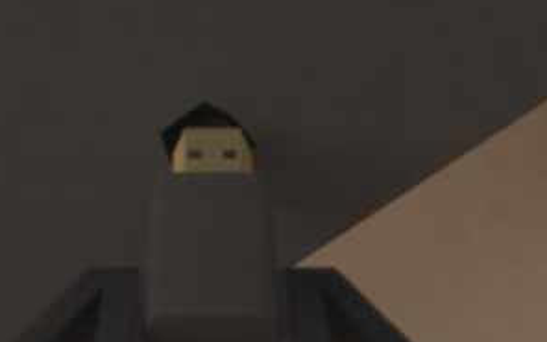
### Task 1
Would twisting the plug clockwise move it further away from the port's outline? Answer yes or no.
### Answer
Yes
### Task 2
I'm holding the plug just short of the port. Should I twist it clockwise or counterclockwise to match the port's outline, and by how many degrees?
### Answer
Counterclockwise, 38 degrees.
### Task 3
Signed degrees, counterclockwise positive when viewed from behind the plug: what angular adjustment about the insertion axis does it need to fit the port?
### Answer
+38
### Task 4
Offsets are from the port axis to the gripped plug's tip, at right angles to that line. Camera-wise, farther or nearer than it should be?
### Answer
Farther
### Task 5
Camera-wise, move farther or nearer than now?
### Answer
Nearer
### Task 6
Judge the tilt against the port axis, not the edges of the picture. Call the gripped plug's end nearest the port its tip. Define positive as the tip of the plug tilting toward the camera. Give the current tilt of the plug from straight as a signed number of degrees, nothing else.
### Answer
2
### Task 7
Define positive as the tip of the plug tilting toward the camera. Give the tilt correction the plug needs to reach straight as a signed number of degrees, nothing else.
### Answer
-2
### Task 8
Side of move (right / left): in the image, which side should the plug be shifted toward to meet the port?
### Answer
Left
